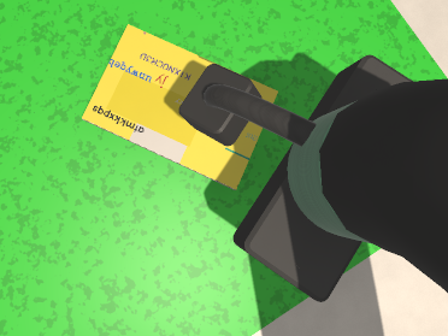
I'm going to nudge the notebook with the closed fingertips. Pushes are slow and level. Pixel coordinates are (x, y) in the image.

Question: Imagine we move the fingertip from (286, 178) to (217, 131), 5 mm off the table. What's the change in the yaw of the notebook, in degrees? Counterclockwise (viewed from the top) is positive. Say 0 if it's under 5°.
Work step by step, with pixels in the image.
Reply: In the image, it goes mostly left.
The center of mass is at (180, 105).
The push's line passes through the center of mass.
Pushing left, through the center of mass, slides it with almost no turn.
Answer: 0
